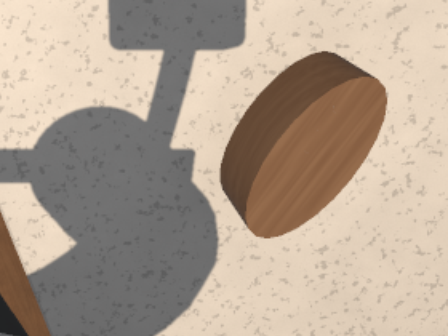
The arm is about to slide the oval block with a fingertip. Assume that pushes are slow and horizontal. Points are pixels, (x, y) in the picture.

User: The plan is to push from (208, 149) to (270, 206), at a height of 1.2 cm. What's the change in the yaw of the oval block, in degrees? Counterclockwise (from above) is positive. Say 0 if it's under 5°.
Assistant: 44
